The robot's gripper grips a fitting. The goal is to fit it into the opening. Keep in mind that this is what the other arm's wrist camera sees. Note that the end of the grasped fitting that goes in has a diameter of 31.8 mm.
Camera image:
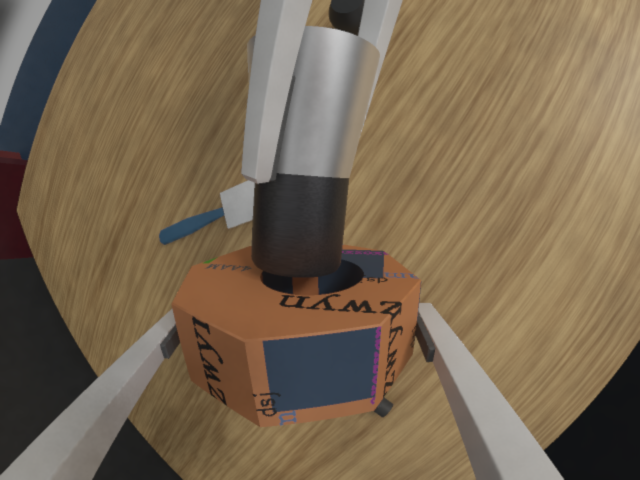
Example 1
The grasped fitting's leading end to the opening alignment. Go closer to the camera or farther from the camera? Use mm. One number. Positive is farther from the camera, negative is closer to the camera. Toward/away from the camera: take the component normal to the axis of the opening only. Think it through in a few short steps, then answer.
Tip at x=295, y=262, opening at x=311, y=273
Gap along the axis ≈ 2.9 mm
Pushed straight in, it lands at x=296, y=270
Its miss has a component of 3.4 px farther from the camera
Scale that way ≈ 1.01 px/mm
Offset = 3.4 / 1.01 = 3.4 mm
=> -3.4
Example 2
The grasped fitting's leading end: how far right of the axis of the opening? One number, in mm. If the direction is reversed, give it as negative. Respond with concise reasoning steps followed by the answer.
Tip at x=295, y=262, opening at x=311, y=273
Gap along the axis ≈ 2.9 mm
Pushed straight in, it lands at x=296, y=270
Its miss has a component of 15.6 px left
Scale that way ≈ 2.83 px/mm
Offset = 15.6 / 2.83 = 5.5 mm
=> -5.5
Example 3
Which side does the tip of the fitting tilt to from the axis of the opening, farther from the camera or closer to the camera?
Closer
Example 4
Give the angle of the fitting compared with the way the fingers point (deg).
13
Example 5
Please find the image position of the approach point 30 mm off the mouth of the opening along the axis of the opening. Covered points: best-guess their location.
x=309, y=186
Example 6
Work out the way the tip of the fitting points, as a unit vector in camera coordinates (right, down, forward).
[-0.09, 0.97, 0.23]
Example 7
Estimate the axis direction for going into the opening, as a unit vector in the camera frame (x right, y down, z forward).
[0.02, 0.96, 0.27]
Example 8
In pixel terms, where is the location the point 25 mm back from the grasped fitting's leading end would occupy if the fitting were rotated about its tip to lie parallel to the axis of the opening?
x=292, y=192
